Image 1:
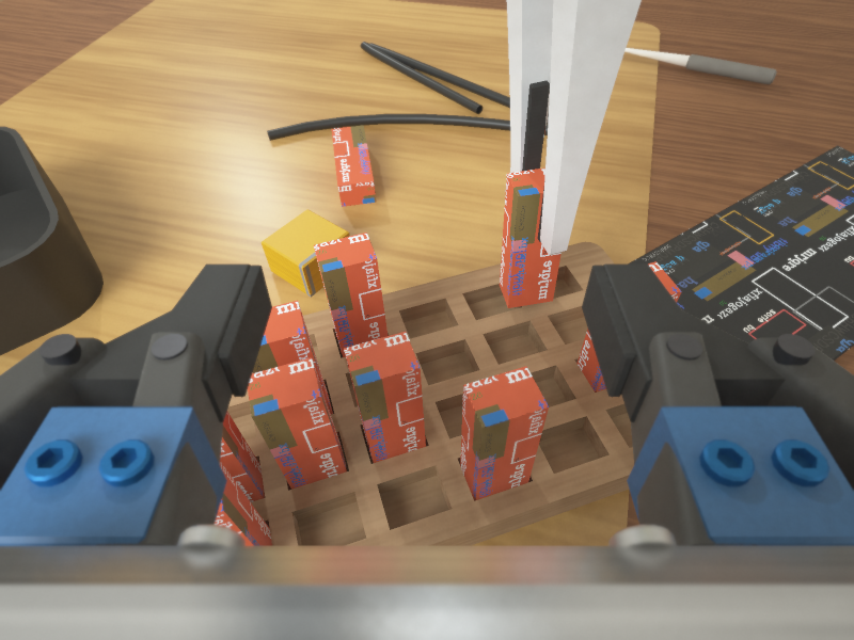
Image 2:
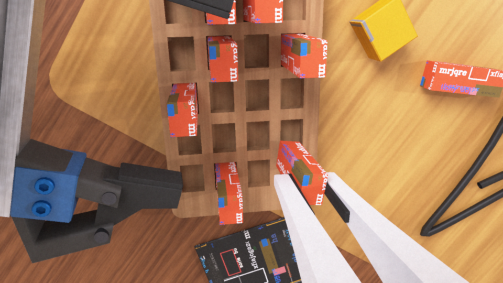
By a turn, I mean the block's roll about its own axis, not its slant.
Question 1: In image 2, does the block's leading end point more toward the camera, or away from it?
Away

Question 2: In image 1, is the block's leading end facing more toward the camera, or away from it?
Away

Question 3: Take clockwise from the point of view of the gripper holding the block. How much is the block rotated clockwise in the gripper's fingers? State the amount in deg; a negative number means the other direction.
6
